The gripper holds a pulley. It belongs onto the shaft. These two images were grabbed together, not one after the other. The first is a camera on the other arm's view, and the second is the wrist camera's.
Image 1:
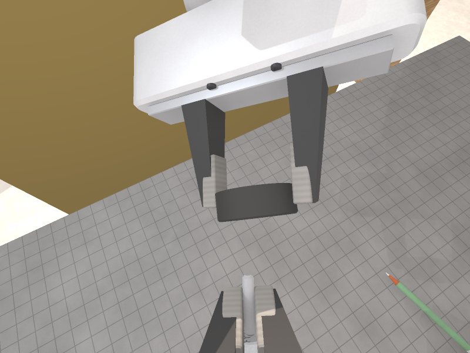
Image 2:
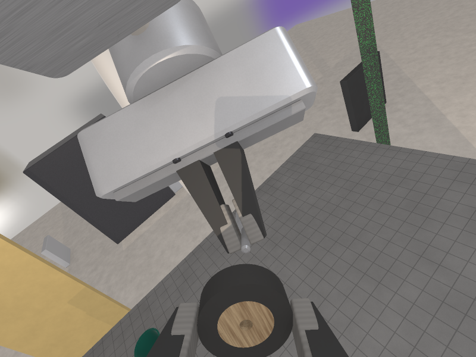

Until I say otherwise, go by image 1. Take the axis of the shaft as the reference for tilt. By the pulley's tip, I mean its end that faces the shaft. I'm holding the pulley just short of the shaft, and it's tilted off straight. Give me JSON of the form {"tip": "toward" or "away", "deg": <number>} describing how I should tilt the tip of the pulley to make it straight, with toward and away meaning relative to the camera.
{"tip": "away", "deg": 2}

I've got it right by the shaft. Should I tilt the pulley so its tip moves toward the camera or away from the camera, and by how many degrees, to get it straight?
Tip away from the camera, 2°
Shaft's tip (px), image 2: (245, 250)

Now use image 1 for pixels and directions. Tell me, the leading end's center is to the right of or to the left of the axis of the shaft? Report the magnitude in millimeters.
Right, 5.7 mm

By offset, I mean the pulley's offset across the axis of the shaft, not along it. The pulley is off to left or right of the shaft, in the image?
Right

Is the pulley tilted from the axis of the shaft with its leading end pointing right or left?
Right

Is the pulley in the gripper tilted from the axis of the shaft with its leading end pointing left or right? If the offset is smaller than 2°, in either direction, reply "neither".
Right
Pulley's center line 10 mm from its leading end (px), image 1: (255, 196)
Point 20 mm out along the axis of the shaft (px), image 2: (246, 274)
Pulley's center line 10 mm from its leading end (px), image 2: (245, 318)
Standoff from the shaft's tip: 23.5 mm
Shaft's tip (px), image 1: (247, 274)
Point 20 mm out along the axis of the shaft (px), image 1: (245, 226)

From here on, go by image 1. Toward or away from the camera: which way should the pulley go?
Toward the camera
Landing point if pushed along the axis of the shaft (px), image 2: (243, 267)
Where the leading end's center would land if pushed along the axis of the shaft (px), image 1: (260, 269)
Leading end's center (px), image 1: (257, 217)
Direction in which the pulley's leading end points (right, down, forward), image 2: [-0.09, -0.26, 0.96]
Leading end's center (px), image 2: (243, 300)

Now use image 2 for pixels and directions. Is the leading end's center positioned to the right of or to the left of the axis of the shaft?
Left

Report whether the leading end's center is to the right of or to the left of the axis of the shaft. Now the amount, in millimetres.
Left, 1.5 mm
